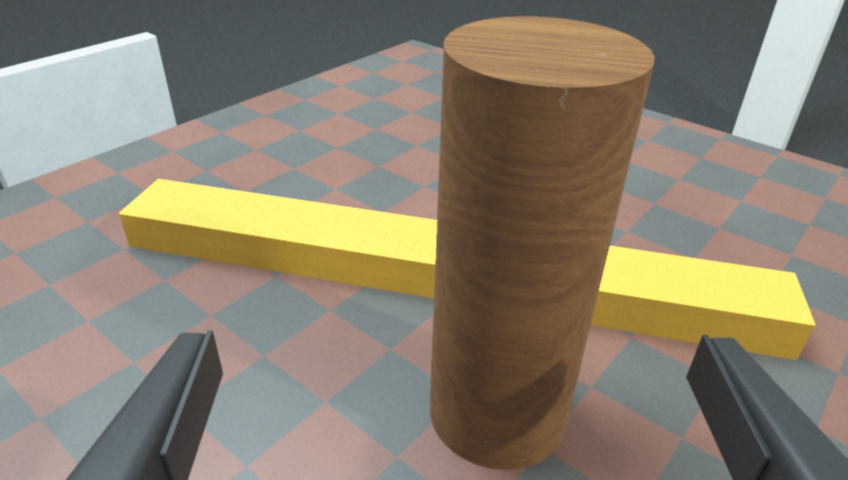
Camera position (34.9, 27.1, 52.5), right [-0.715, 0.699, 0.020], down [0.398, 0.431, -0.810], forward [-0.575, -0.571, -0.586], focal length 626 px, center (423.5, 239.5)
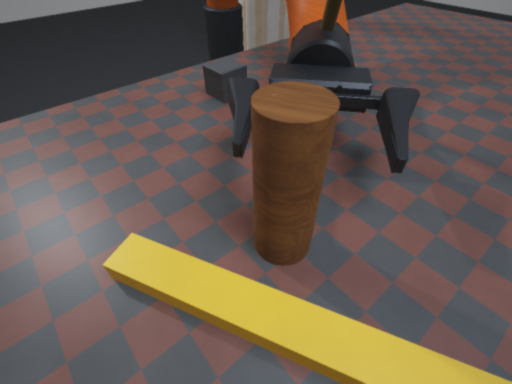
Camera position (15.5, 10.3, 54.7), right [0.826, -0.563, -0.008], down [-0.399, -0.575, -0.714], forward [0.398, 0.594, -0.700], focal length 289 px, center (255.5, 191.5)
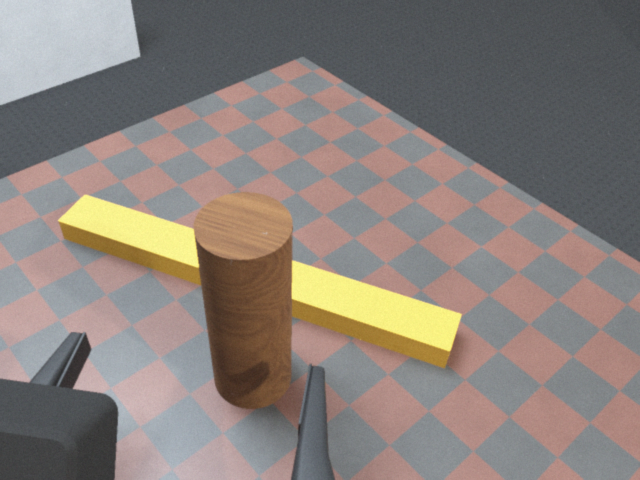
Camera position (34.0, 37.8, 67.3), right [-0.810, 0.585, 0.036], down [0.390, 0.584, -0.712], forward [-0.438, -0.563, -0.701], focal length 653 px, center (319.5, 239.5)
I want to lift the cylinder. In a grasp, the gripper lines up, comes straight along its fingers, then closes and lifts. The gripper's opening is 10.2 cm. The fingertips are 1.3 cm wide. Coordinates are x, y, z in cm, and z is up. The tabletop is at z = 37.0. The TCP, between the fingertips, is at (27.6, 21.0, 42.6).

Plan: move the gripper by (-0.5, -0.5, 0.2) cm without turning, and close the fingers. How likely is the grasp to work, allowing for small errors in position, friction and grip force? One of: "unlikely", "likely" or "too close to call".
unlikely

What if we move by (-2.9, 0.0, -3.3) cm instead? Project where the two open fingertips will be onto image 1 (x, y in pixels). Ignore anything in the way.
(337, 384) and (710, 387)

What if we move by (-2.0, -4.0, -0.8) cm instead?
(212, 257) and (582, 261)
